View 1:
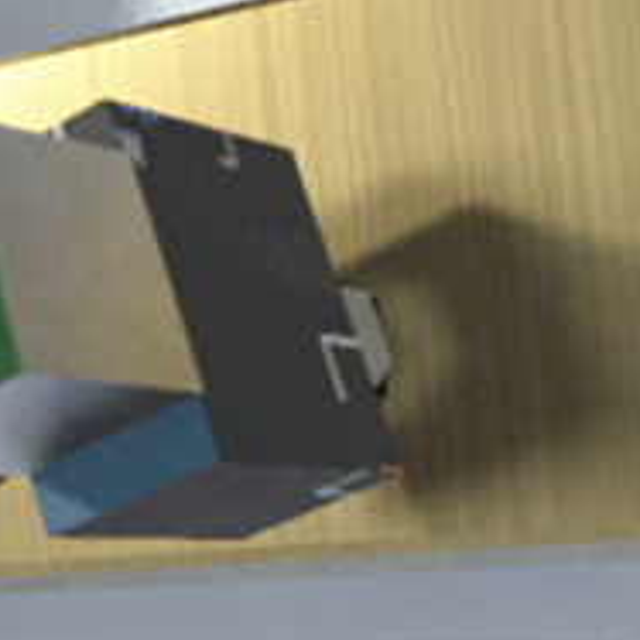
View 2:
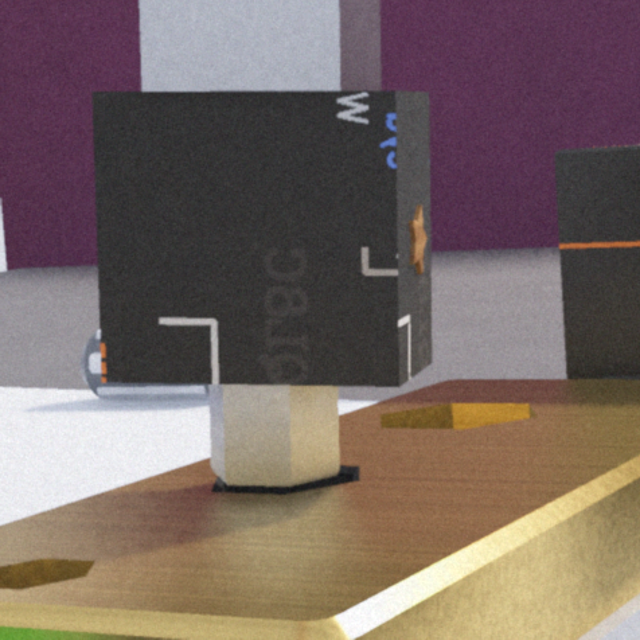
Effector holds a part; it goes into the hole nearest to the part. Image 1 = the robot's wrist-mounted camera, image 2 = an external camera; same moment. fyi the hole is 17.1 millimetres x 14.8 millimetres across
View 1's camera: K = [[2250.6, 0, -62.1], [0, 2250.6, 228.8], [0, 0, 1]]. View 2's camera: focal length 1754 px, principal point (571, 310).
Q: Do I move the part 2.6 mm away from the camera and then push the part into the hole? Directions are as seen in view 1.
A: Not yet. Tilt the part's rear end 3 deg down in the image, pivoting on its tip. Twist it 16 deg clockwise, as seen from its rear end. Then make that move, and push it straight in.
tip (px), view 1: (328, 352)
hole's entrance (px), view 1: (309, 357)
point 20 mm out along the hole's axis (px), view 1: (201, 354)
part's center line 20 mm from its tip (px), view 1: (218, 337)
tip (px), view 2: (275, 474)
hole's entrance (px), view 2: (287, 478)
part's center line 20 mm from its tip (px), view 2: (271, 295)
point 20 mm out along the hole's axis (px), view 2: (274, 302)
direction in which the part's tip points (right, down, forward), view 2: [0.00, 0.99, 0.11]
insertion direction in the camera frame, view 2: [0.05, 0.99, 0.10]
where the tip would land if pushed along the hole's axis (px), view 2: (275, 483)
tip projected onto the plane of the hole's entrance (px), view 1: (333, 352)
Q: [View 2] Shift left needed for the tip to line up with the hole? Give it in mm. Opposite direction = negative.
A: -1.3
